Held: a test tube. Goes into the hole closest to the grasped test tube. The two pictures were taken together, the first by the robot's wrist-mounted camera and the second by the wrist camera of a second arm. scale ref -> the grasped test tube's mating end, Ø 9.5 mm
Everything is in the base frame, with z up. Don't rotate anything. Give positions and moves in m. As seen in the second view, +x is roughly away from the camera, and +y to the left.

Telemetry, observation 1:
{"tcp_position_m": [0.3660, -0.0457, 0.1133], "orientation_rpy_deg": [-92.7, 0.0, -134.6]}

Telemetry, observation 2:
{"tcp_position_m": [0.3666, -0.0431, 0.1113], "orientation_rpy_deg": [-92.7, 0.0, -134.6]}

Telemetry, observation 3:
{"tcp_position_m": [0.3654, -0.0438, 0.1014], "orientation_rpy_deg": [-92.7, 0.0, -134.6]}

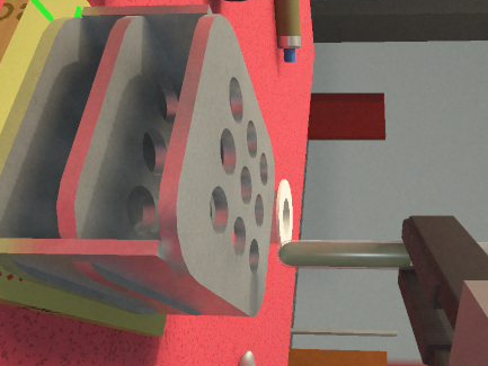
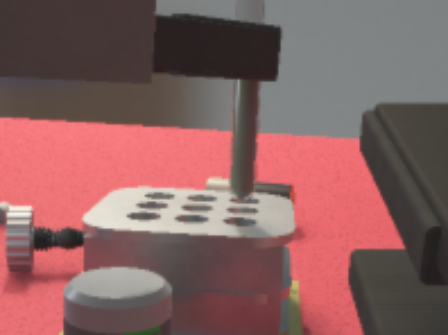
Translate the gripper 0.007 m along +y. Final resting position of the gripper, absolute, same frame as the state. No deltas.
[0.3654, -0.0368, 0.1014]

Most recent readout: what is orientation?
[-92.7, 0.0, -134.6]
